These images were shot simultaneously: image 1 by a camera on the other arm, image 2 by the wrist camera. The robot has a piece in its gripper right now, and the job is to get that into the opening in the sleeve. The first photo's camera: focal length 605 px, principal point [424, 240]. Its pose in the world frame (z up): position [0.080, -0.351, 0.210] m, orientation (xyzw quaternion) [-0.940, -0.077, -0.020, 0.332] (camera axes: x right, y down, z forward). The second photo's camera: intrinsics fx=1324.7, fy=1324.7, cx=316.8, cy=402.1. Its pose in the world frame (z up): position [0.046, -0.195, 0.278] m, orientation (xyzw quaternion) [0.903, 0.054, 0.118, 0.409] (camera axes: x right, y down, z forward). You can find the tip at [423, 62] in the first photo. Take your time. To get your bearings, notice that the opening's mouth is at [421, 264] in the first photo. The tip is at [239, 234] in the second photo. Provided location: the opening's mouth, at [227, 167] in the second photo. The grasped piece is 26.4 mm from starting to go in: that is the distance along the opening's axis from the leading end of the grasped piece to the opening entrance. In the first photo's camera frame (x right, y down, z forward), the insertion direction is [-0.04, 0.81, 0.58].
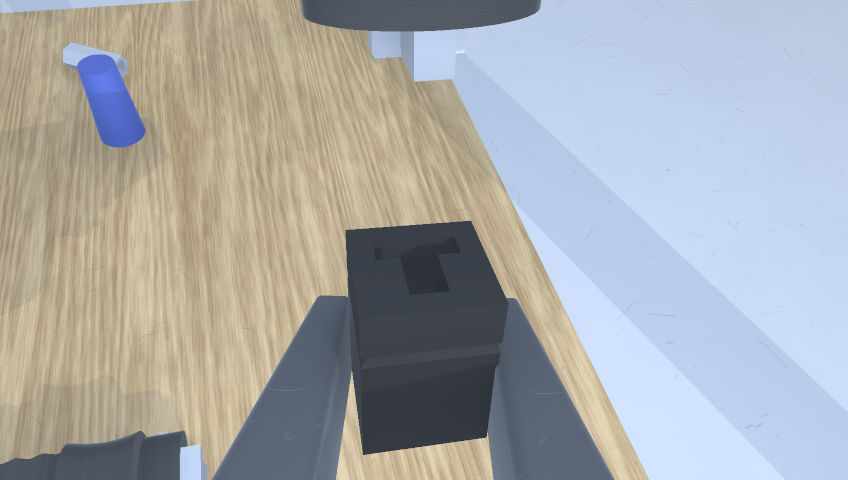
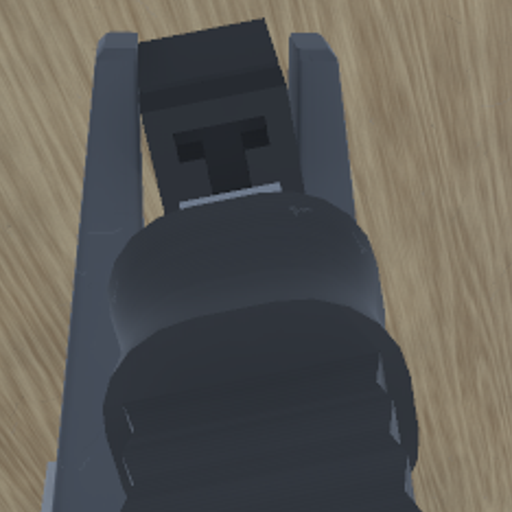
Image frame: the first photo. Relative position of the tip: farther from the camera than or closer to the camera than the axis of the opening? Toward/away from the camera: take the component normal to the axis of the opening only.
Farther
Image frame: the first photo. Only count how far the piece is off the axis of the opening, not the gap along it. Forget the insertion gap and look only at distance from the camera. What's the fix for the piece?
Move it toward the camera.
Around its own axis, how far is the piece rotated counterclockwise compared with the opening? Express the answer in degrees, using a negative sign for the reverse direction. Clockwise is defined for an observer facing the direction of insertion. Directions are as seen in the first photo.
1
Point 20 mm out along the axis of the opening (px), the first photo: [428, 127]
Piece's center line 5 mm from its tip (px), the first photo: [424, 17]
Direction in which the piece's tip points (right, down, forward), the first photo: [-0.01, 0.80, 0.61]
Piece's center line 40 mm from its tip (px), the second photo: [266, 450]
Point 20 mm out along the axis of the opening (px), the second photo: [241, 236]
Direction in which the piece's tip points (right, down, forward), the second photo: [-0.11, -0.57, 0.81]
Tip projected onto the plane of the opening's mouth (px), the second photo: [221, 142]
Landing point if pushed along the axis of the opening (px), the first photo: [415, 248]
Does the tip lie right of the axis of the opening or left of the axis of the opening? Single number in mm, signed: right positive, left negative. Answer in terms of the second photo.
-0.2
